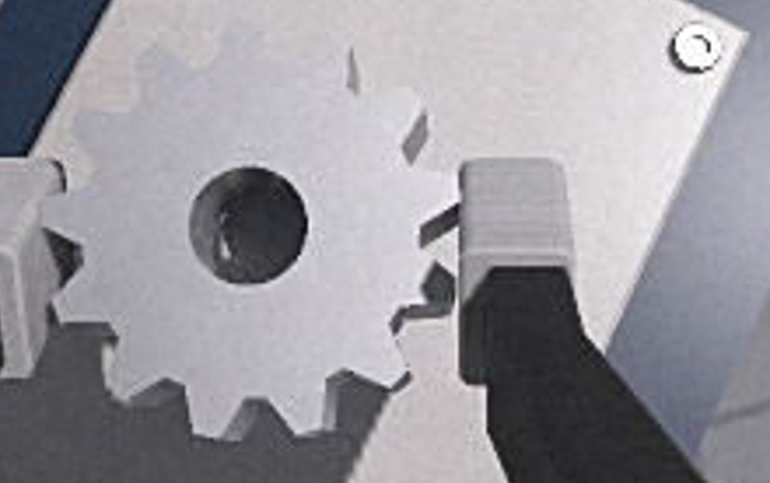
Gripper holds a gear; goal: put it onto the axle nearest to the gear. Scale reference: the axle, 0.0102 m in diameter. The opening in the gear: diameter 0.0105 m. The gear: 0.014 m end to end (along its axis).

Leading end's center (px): [266, 247]
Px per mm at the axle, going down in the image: 10.2
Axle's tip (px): [274, 227]
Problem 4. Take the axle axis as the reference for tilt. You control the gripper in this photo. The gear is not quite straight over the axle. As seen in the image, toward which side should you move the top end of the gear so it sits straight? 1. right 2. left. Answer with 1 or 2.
1
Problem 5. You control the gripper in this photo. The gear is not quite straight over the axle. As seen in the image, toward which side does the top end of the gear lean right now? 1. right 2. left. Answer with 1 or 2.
2
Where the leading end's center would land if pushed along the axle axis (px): [268, 251]
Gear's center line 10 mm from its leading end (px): [253, 232]
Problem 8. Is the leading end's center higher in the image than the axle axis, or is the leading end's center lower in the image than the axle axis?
Lower
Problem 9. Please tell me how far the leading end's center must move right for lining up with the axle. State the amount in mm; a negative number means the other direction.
0.6
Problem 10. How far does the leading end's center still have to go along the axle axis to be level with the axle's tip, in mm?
Can't tell exactly from nearly end-on: roughly 0 to 12 mm. A side view would help.
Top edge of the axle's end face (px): [275, 176]
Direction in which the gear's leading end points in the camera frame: [0.00, 0.19, 0.98]
